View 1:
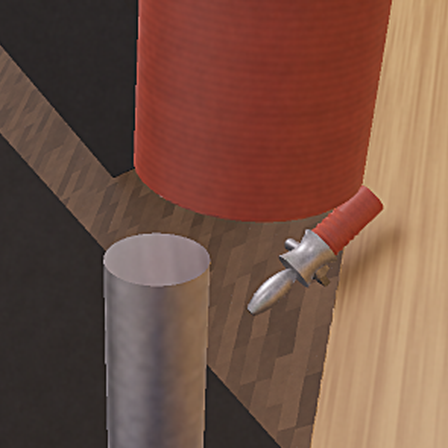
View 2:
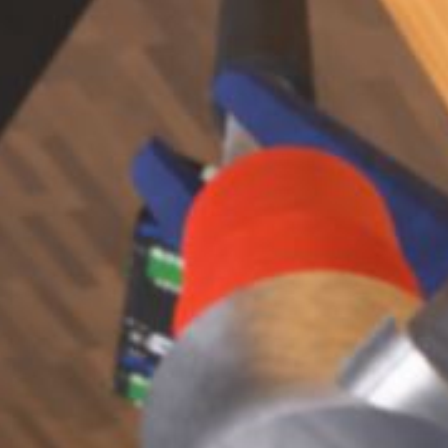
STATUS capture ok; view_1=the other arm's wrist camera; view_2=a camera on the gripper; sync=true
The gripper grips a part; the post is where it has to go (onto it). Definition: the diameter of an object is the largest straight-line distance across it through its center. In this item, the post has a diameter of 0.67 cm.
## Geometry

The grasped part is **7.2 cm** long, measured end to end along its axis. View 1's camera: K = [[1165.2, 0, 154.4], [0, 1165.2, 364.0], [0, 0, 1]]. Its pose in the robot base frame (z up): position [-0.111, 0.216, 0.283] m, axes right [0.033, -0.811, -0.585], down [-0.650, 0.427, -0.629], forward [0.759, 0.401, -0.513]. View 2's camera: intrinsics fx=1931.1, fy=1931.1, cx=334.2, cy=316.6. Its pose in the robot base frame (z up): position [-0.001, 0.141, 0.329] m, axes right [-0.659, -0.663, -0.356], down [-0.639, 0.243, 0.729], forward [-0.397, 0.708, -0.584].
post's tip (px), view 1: [156, 258]
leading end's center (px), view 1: [247, 168]
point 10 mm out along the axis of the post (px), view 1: [157, 107]
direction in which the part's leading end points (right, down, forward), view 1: [-0.04, 0.81, 0.59]
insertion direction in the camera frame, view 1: [-0.01, 0.82, 0.57]
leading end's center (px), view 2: [288, 246]
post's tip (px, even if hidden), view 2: [261, 305]
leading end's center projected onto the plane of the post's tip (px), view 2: [287, 223]
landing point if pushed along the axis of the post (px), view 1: [244, 234]

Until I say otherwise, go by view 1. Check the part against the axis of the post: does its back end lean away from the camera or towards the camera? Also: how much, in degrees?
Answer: towards, 1 degree

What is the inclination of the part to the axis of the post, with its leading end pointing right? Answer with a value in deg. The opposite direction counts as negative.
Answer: -2

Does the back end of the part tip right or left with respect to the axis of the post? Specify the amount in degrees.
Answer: right, 2 degrees

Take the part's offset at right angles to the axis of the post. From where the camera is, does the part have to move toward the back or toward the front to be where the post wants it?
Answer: front

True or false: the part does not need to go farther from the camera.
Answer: True
